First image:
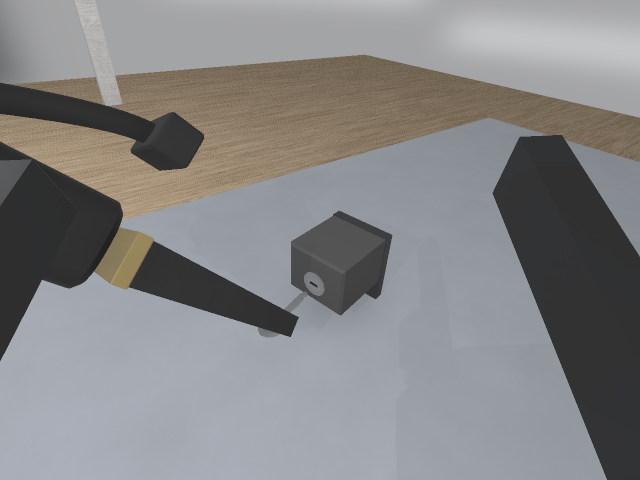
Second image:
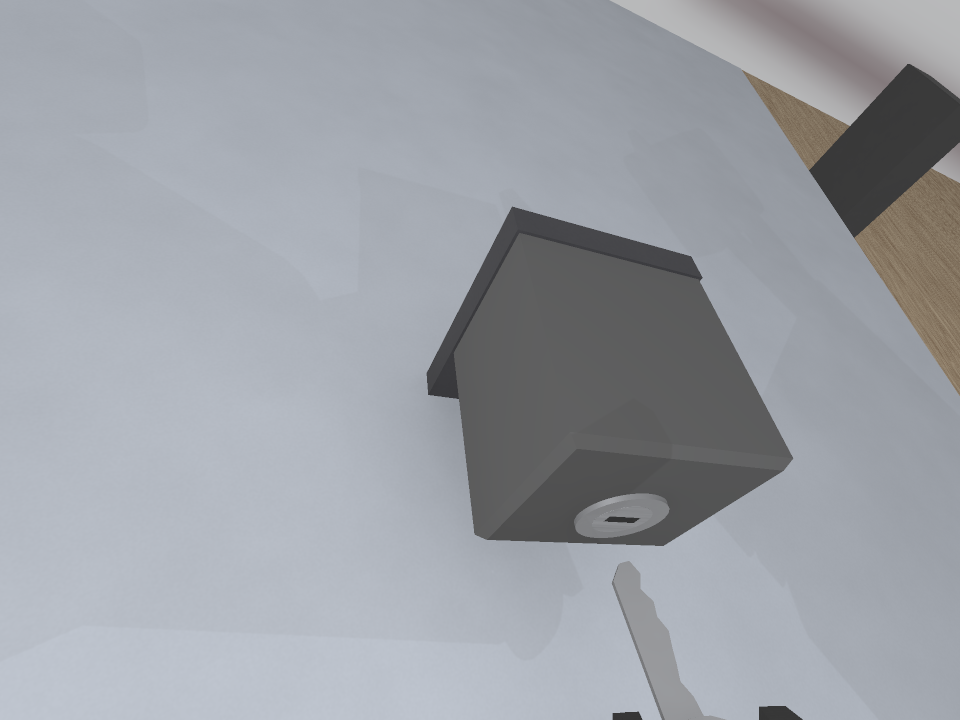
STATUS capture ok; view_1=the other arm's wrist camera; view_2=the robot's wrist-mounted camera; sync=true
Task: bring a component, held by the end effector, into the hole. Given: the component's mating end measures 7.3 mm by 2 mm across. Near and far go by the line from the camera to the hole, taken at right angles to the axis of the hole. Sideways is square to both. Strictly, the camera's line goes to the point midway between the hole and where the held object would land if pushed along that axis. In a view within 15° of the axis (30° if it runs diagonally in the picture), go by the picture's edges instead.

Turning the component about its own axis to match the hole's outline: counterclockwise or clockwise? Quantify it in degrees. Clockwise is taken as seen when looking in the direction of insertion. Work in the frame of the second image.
23.5° clockwise
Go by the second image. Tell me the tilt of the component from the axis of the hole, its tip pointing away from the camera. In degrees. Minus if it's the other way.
-4.5
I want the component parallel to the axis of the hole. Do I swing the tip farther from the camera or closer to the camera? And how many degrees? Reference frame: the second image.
4.5° farther
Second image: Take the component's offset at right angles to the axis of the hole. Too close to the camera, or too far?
Too far.
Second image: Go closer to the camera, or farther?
Closer.
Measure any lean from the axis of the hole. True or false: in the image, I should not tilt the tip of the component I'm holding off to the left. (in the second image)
True
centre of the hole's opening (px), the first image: [313, 284]
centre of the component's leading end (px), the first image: [306, 292]
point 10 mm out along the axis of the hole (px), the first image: [305, 290]
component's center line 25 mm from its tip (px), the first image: [286, 312]
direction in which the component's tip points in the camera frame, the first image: [0.54, -0.47, 0.70]
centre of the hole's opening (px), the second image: [622, 519]
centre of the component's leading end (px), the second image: [623, 563]
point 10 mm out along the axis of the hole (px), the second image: [635, 565]
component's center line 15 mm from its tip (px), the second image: [652, 639]
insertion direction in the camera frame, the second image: [-0.12, -0.78, 0.62]
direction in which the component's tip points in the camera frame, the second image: [-0.24, -0.79, 0.57]
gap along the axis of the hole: 8 mm
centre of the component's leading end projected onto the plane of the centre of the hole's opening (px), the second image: [613, 525]
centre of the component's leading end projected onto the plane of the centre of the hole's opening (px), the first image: [313, 287]
